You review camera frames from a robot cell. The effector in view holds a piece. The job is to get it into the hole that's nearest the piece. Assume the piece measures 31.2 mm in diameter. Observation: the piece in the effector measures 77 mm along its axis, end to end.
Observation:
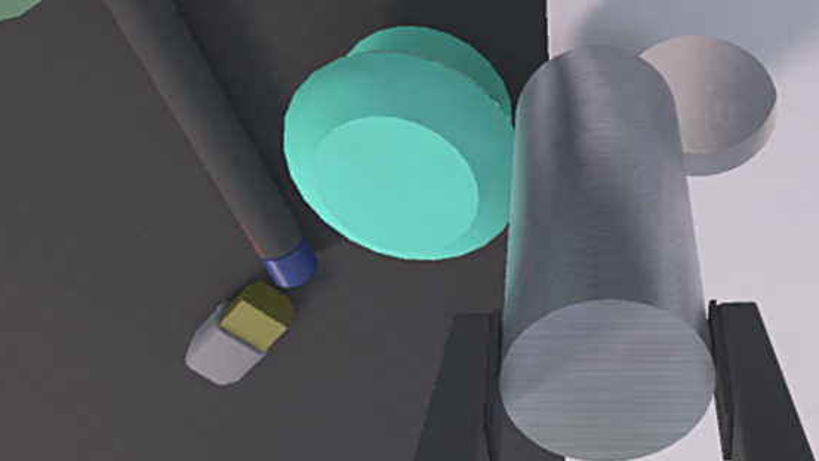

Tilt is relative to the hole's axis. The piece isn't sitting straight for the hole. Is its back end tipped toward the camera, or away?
Toward
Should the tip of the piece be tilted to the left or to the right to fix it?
The tip should be tilted to the right.
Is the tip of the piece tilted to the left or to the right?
The tip is tilted to the left.
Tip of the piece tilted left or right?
Left
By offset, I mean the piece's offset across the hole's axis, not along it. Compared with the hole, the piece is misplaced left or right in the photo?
Left
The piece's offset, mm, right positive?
-18.8 mm
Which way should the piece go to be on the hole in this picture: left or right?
right
